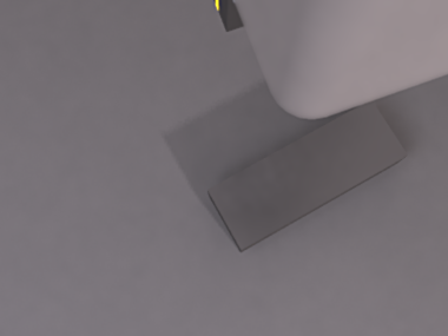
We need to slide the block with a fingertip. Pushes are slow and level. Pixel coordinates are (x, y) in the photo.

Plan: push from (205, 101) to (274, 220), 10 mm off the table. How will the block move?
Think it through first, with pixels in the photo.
In the photo, it goes mostly down.
The center of mass is at (305, 176).
The push's line passes left of the center of mass.
Pushing down, left of the center of mass, turns it counterclockwise.
Answer: It slides, and turns counterclockwise by about 40° (seen from above).
